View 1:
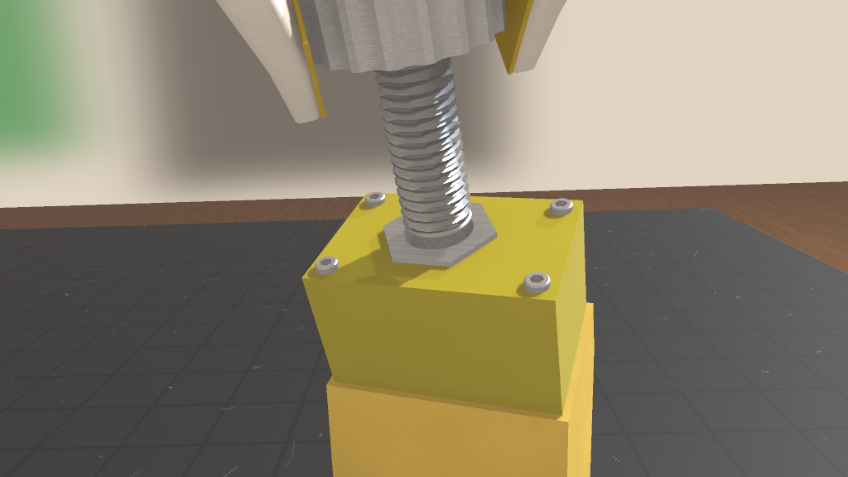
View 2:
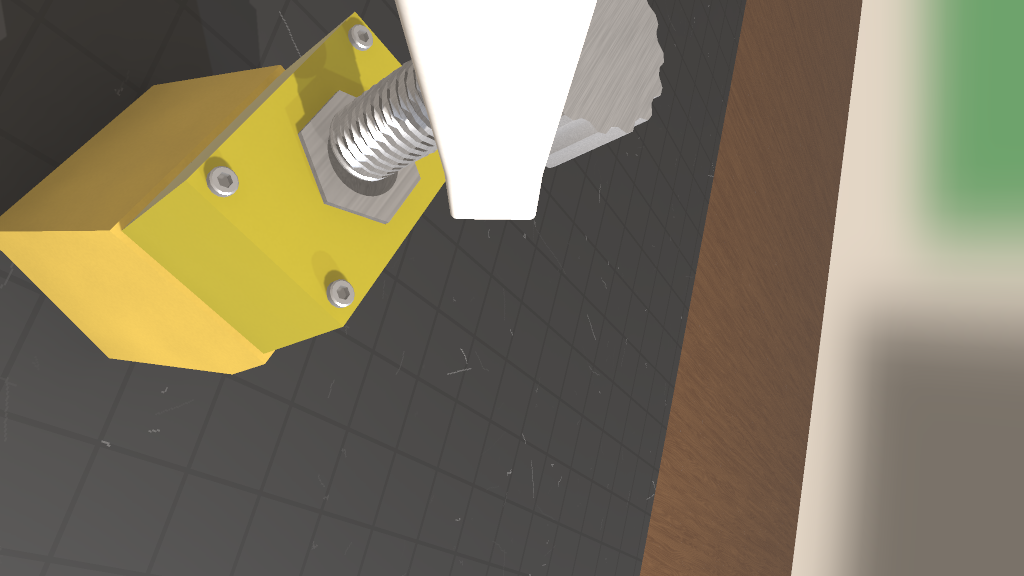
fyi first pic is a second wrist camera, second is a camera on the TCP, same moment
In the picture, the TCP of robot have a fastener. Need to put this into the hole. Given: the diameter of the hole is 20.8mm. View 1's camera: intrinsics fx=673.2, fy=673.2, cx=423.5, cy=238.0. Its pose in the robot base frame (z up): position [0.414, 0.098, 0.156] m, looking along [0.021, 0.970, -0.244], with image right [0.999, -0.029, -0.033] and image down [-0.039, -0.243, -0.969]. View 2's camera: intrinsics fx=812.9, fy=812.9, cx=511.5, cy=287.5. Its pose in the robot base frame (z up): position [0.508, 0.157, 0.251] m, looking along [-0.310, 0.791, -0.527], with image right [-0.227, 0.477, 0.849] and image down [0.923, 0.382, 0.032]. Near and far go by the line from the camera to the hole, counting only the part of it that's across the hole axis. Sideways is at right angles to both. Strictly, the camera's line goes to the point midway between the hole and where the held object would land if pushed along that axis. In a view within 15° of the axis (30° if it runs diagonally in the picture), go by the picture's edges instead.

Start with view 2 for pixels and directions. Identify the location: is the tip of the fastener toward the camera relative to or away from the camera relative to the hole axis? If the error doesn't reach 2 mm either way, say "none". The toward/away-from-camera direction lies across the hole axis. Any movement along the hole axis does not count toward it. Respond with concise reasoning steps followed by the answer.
View 2: tip at (362, 144), hole at (364, 156)
View 1: tip at (438, 220), hole at (438, 229)
Let g be the gap along the axis, d the offset away from view 2's camera, and s the offset downward in view 2
s ≈ -2.7 mm
In view 2 it looks 1.3 mm out along the axis: 0.64 g + 0.77 d + 0.01 s = 1.3
In view 1 it looks 0.5 mm across the axis (right is positive): -0.79 d + 0.61 s = 0.5
Solving: g = 5.3 mm, d = -2.7 mm
=> Toward
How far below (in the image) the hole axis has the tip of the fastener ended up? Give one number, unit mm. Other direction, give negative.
-2.7
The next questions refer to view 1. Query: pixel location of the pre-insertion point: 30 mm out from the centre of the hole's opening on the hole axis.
(422, 135)
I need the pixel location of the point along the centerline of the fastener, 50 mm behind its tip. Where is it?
(408, 46)
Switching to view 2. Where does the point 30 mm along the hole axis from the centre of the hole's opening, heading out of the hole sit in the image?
(436, 112)
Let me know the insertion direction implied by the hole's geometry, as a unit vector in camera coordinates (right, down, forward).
[-0.67, 0.21, 0.71]
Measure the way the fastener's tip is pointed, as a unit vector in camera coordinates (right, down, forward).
[-0.67, 0.21, 0.71]
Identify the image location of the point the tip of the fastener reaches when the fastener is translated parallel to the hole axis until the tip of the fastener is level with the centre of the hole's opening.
(351, 151)
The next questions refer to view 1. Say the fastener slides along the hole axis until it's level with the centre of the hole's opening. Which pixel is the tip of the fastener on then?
(440, 235)
